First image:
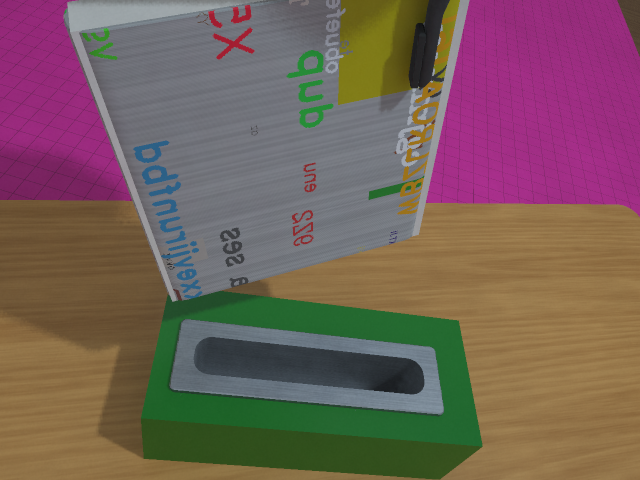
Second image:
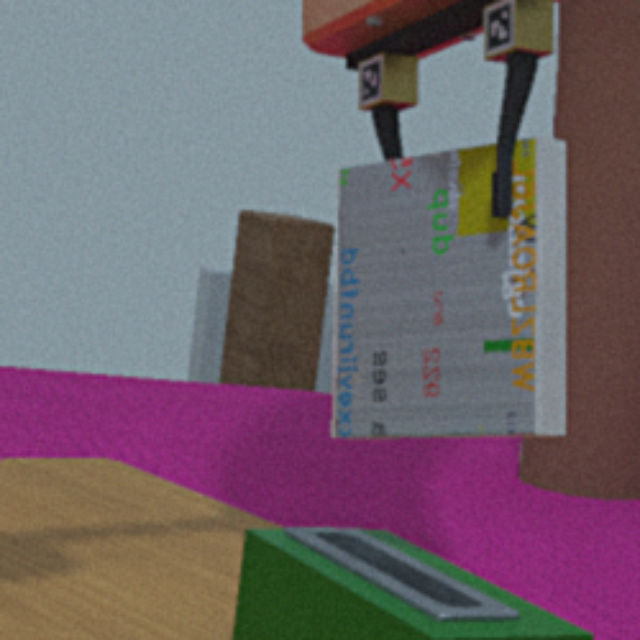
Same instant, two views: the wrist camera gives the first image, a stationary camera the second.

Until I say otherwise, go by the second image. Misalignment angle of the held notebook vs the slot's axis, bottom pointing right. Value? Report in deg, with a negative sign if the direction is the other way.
+7
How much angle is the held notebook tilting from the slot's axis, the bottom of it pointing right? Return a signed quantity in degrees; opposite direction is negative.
+7
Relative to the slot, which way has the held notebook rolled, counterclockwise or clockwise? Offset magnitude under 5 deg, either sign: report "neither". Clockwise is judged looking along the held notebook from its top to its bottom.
Counterclockwise
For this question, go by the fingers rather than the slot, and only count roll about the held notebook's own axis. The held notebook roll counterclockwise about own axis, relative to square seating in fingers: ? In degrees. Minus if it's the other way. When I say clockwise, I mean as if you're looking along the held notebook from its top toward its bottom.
+19
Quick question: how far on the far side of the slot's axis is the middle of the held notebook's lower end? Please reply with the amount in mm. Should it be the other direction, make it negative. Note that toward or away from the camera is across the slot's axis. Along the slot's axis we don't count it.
+23.5
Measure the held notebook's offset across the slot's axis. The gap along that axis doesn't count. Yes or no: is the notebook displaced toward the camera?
No
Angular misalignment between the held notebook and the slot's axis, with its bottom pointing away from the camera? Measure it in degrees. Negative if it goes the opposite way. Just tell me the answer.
-11
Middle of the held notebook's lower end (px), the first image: x=294, y=253
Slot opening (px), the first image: x=313, y=365
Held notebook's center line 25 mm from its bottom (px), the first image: x=291, y=201
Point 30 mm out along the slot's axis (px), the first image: x=332, y=324
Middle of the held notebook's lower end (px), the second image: x=442, y=436
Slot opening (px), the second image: x=393, y=567
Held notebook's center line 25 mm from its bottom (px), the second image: x=442, y=357
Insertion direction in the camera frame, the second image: [-0.12, 0.99, 0.10]
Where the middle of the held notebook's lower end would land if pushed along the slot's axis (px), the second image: x=426, y=554
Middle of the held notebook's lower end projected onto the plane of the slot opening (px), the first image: x=276, y=313
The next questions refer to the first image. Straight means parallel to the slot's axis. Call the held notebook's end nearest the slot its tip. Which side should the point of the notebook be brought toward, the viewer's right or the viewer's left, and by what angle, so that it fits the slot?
The viewer's left, 12°
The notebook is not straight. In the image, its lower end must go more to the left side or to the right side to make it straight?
left
